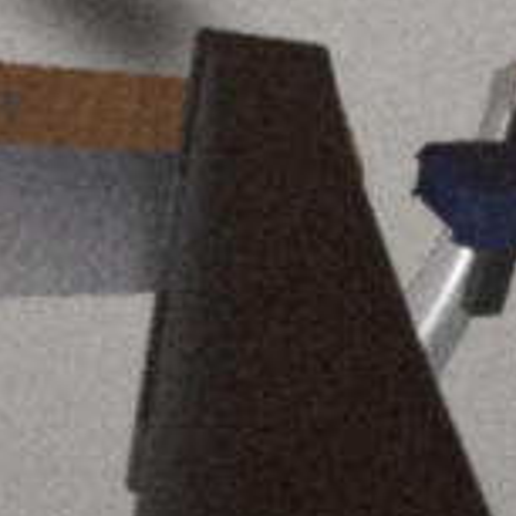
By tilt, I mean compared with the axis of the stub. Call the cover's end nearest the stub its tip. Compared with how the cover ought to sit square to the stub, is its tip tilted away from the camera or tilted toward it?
Toward it

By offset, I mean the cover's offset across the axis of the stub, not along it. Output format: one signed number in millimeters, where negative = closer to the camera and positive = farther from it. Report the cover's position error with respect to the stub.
3

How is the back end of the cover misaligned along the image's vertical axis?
Tilted up

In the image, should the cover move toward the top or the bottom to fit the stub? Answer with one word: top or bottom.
bottom

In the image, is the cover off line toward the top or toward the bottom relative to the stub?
Toward the top

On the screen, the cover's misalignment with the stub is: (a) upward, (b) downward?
(a) upward
